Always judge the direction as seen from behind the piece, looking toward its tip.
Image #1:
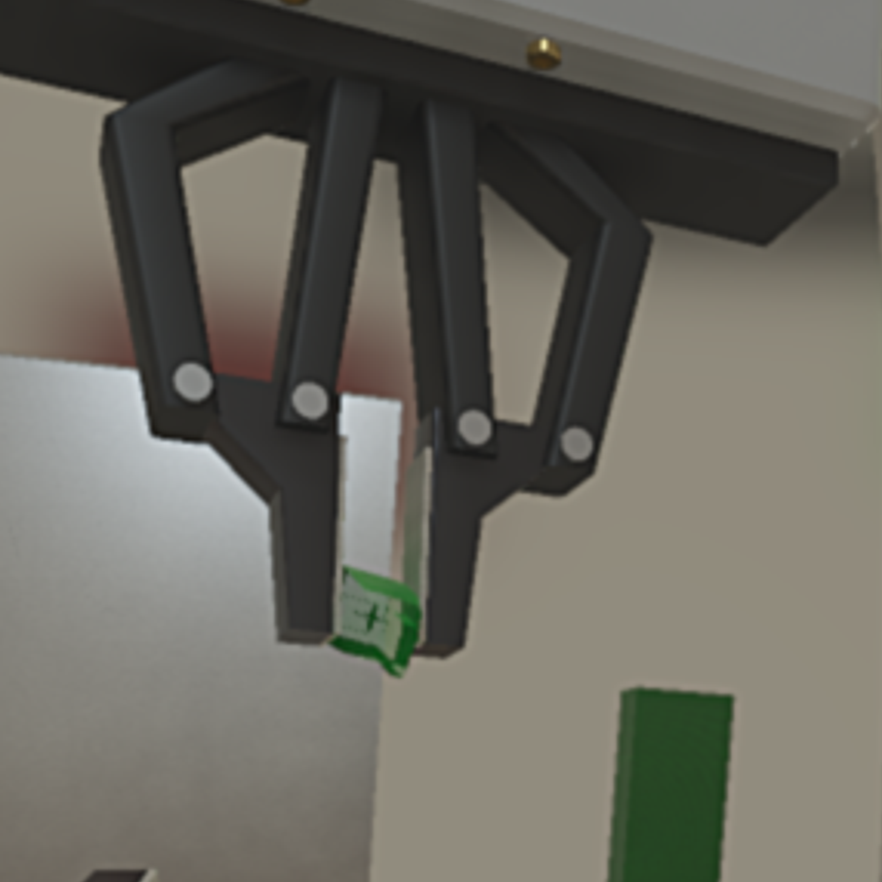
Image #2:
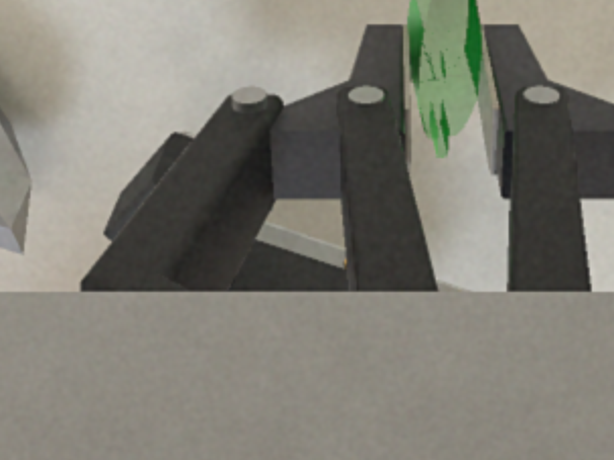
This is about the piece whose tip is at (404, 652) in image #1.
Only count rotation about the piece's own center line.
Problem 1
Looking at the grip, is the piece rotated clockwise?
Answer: No
